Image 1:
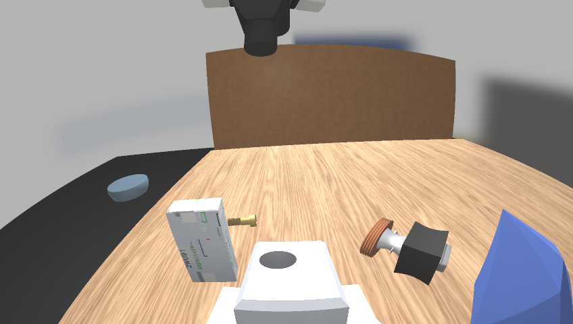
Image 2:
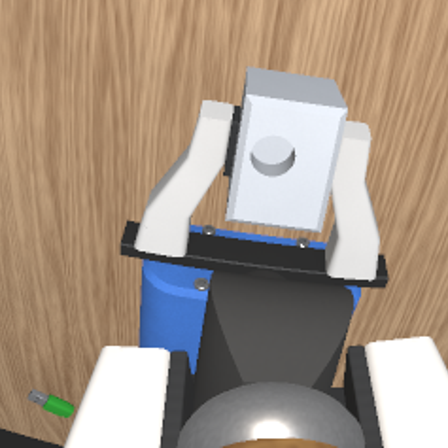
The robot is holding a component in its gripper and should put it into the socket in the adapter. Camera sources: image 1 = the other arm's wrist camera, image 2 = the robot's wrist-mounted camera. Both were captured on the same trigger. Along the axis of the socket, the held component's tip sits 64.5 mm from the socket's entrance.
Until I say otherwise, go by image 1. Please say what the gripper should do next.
Swing the component's tail end 3.8 degrees closer to the camera, pivoting on its tip. Shift the component 4 mm right and 2 mm closer to the camera. Then guide it straight in.
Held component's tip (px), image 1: [260, 49]
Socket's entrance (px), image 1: [277, 259]
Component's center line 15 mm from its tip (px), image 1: [262, 12]
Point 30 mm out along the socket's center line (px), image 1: [274, 163]
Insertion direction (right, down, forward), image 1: [0.02, 1.00, 0.07]
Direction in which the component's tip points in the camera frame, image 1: [0.01, 1.00, 0.01]
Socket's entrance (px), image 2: [272, 156]
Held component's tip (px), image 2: [261, 295]
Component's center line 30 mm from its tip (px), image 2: [269, 420]
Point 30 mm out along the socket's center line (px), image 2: [277, 209]
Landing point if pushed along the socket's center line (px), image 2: [258, 149]
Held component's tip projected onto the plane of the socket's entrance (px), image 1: [265, 257]
